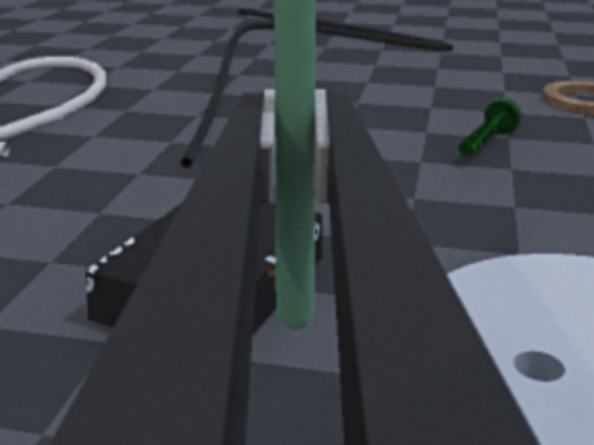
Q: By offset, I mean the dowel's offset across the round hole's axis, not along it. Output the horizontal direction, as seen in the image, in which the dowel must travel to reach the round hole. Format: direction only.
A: right

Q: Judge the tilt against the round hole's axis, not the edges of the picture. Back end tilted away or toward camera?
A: toward

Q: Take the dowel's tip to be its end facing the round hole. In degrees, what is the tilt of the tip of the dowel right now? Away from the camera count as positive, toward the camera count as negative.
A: +4°
